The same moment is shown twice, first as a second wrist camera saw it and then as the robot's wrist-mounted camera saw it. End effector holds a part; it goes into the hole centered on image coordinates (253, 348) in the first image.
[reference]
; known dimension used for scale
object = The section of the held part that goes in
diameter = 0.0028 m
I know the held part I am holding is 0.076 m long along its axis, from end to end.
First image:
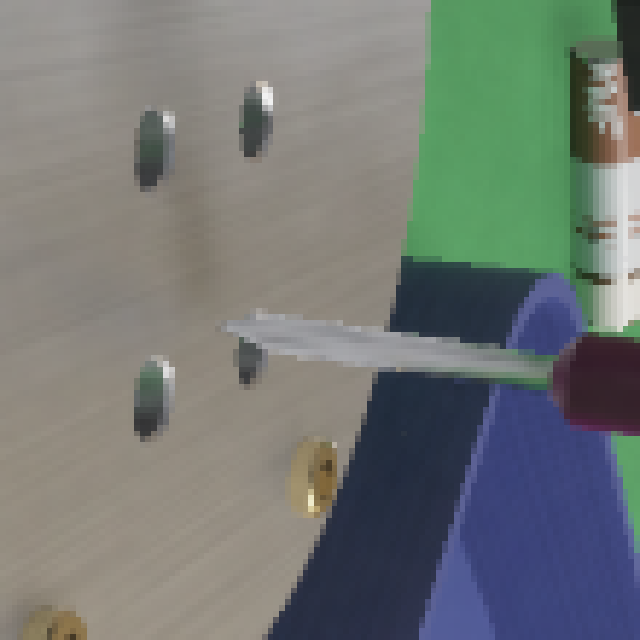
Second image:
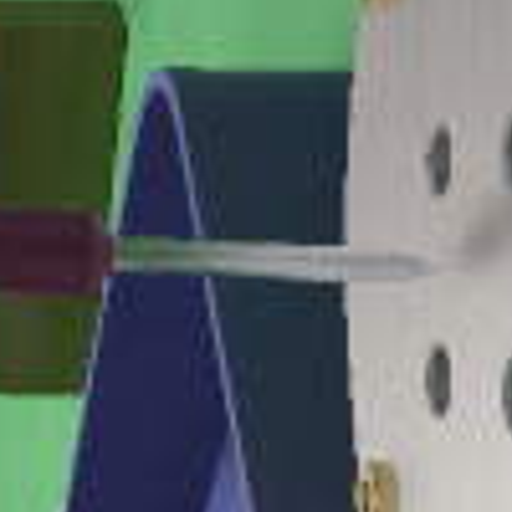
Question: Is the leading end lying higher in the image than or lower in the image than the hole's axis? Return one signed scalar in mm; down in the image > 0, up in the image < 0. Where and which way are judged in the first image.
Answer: -2

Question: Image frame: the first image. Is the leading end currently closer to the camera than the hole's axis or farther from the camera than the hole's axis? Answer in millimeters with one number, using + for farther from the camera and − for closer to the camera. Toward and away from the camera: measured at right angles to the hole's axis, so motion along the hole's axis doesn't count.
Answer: -10

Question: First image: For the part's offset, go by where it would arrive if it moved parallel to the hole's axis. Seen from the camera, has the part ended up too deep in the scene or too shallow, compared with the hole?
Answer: Too shallow
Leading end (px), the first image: (219,325)
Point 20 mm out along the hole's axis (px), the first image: (504,374)
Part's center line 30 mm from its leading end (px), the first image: (615,384)
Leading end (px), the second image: (440,268)
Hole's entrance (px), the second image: (438,379)
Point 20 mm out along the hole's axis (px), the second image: (187,374)
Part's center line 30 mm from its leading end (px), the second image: (55,251)
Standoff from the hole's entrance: 1 mm
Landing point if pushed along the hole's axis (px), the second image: (453,268)
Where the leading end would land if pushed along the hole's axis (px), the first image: (205,323)
